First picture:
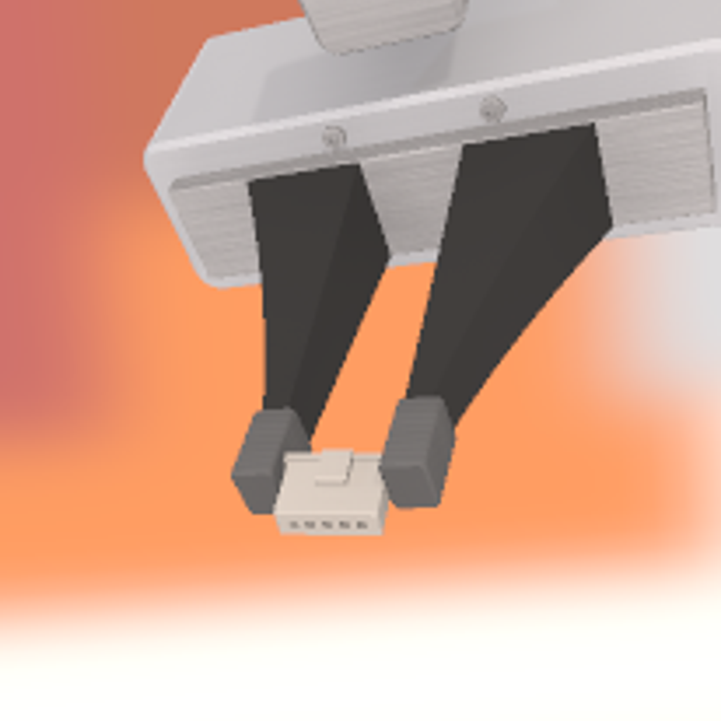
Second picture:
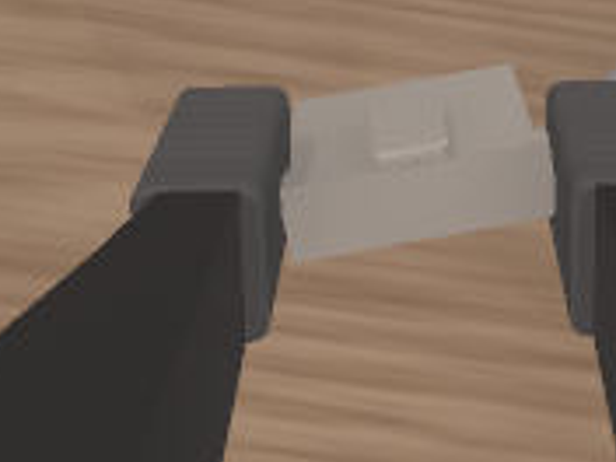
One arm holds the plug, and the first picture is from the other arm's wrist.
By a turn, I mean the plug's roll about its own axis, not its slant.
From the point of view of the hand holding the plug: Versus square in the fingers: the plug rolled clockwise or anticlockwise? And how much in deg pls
Anticlockwise, 8°
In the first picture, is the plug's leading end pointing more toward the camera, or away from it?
Toward
